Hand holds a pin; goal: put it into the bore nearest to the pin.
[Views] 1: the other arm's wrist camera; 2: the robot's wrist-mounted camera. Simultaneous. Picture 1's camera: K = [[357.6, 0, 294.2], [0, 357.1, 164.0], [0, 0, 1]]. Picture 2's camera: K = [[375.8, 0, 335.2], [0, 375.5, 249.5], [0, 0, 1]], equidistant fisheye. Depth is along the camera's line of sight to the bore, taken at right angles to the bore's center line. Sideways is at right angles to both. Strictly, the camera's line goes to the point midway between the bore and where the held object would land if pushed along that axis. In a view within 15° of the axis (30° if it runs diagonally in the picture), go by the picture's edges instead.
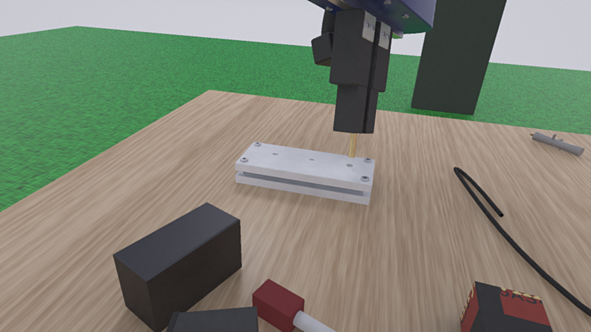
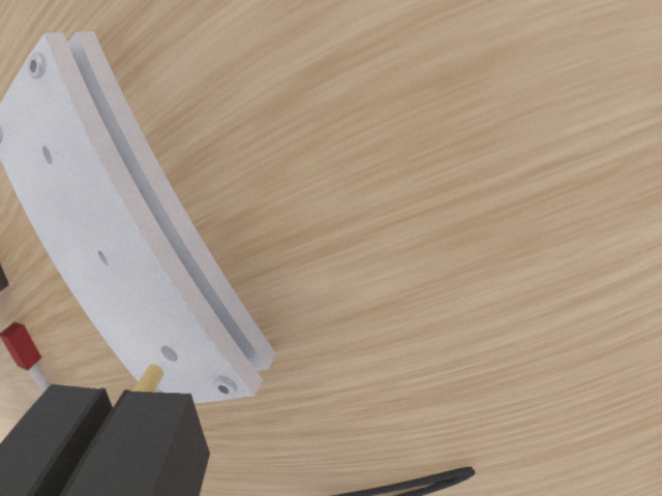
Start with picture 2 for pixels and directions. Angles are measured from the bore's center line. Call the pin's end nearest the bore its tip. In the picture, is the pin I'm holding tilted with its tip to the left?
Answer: Yes
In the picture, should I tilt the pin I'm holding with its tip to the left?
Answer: No
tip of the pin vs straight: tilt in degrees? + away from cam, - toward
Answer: +19.1°
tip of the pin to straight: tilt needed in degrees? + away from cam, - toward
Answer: -19.1°
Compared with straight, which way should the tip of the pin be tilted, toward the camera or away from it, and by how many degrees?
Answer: Toward the camera, 19.1°
